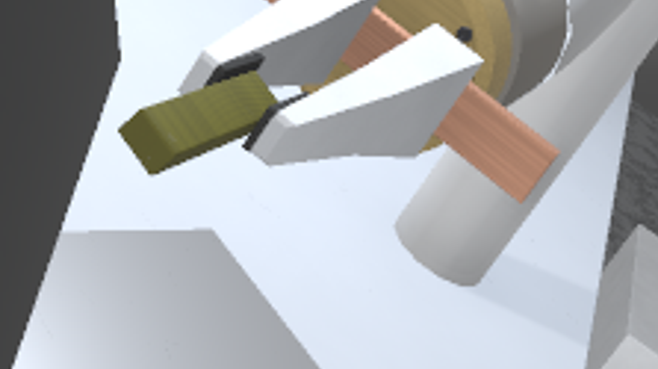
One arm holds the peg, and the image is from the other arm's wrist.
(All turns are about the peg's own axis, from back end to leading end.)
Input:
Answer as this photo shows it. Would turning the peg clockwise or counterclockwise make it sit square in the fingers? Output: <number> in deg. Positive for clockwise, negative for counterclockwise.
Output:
-15
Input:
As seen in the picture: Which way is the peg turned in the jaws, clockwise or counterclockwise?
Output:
clockwise
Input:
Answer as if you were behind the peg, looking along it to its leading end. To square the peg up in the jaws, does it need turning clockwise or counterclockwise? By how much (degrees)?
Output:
15° clockwise
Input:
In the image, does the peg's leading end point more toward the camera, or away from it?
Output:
toward
